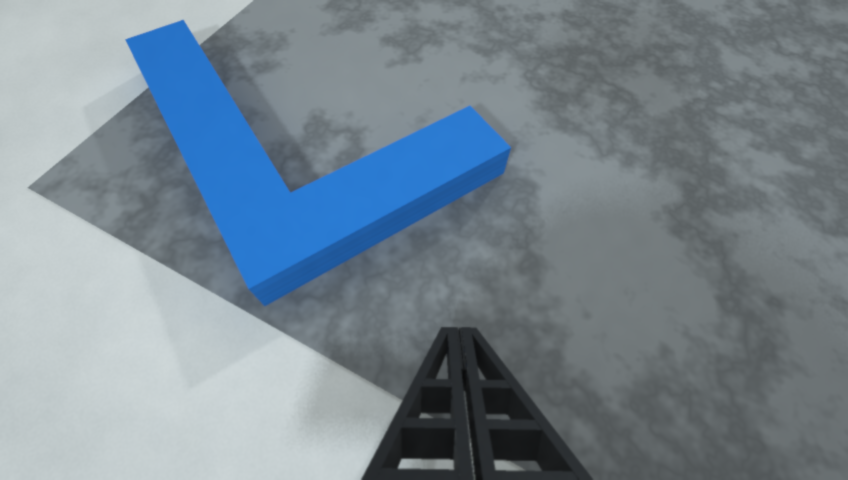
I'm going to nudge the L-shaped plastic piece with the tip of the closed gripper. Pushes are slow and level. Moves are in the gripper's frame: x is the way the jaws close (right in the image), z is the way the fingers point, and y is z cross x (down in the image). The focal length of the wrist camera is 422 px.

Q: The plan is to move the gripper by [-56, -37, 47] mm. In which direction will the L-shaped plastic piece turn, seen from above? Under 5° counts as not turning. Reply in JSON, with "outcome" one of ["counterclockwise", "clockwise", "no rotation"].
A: {"outcome": "no rotation"}

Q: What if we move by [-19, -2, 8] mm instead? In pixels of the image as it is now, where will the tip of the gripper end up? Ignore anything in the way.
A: [391, 313]

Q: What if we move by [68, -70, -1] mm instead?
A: [809, 62]
